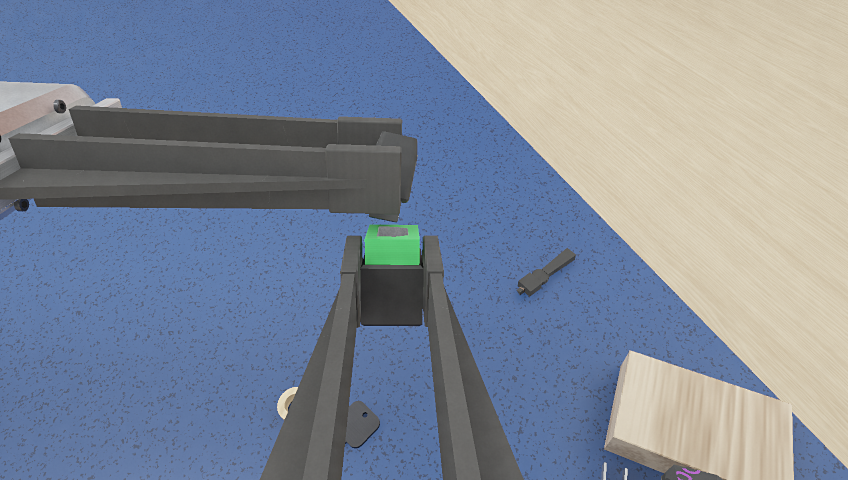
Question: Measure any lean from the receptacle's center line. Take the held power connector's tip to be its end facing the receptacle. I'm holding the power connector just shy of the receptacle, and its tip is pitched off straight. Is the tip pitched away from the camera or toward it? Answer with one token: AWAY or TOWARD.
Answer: TOWARD

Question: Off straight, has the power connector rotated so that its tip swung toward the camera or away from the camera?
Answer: Toward the camera

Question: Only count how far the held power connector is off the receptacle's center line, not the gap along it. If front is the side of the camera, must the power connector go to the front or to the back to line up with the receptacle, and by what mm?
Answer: To the front, 3.7 mm.

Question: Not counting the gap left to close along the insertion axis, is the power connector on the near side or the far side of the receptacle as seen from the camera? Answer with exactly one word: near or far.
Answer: far

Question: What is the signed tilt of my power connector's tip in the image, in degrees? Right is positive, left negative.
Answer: -11°

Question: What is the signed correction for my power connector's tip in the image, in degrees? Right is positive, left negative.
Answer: 11°

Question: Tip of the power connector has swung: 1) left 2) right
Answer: 1

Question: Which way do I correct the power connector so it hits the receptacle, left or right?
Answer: right

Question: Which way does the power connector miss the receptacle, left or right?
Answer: left

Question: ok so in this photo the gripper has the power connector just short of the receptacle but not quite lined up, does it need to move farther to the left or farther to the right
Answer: farther to the right
